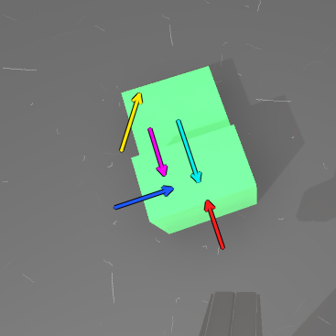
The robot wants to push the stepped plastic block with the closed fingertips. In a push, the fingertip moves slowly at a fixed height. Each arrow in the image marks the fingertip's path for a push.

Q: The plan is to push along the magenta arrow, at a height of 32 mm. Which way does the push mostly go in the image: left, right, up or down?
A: down

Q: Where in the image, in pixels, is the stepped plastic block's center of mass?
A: (191, 157)

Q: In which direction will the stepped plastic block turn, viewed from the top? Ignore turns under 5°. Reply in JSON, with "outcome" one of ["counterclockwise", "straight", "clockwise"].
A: {"outcome": "counterclockwise"}
